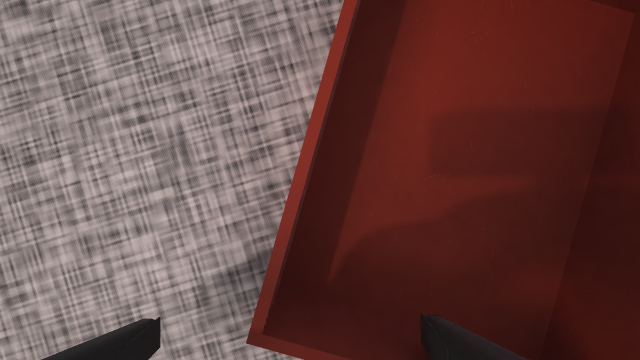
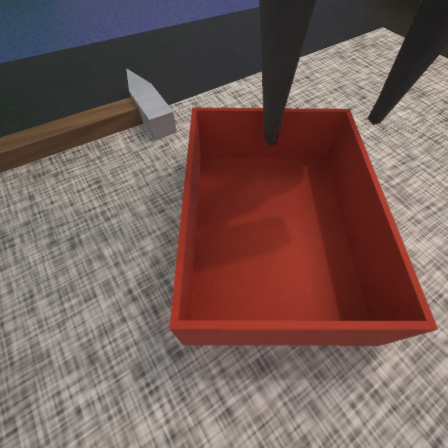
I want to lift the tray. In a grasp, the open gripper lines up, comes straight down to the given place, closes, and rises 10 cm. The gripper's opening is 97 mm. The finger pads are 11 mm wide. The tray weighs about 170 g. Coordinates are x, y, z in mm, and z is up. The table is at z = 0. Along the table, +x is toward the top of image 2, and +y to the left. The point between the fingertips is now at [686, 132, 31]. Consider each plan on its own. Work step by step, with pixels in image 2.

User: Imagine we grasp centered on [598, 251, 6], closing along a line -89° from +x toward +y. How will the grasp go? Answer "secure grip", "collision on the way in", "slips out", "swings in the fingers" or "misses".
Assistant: Open fingertips: [127, 228] and [248, 228]
Their height above the table: 6 mm
Way in: clear.
The fingers overlap it by 49 mm from their tips.
Width at the pads: 3 mm
Once gripped, the pads press on it head-on.
Weight: about 170 g
Center of mass: [274, 219], 63 mm horizontally from the middle of where it's gripped
The pads can hold that.
Answer: secure grip

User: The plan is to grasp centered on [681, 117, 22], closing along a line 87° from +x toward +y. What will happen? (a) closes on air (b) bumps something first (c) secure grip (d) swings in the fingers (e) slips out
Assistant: Open fingertips: [285, 140] and [391, 144]
Their height above the table: 22 mm
Way in: a finger hits the tray at [293, 108].
Answer: b

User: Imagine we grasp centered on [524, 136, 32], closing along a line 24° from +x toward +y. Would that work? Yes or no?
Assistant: Open fingertips: [322, 248] and [438, 409]
Their height above the table: 32 mm
Way in: clear.
The fingers overlap it by 24 mm from their tips.
Width at the pads: 8 mm
Once gripped, the pads press on it head-on.
Weight: about 170 g
Center of mass: [274, 219], 99 mm horizontally from the middle of where it's gripped
The pads can hold that.
Answer: Yes

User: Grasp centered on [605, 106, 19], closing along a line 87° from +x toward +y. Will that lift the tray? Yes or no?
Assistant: Open fingertips: [310, 210] and [435, 216]
Their height above the table: 19 mm
Way in: clear.
The fingers overlap it by 36 mm from their tips.
Width at the pads: 3 mm
Once gripped, the pads press on it head-on.
Weight: about 170 g
Center of mass: [274, 219], 63 mm horizontally from the middle of where it's gripped
The pads can hold that.
Answer: Yes

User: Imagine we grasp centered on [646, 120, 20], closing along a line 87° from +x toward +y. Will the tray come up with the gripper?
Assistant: Open fingertips: [286, 170] and [399, 175]
Their height above the table: 20 mm
Way in: clear.
The fingers overlap it by 35 mm from their tips.
Width at the pads: 3 mm
Once gripped, the pads press on it head-on.
Weight: about 170 g
Center of mass: [274, 219], 79 mm horizontally from the middle of where it's gripped
The pads can hold that.
Answer: Yes

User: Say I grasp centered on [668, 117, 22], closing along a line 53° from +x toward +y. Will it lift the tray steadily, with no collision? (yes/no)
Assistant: Open fingertips: [293, 130] and [395, 177]
Their height above the table: 22 mm
Way in: clear.
The fingers overlap it by 33 mm from their tips.
They meet a corner or a slope.
That's too steep for friction to hold.
Answer: no
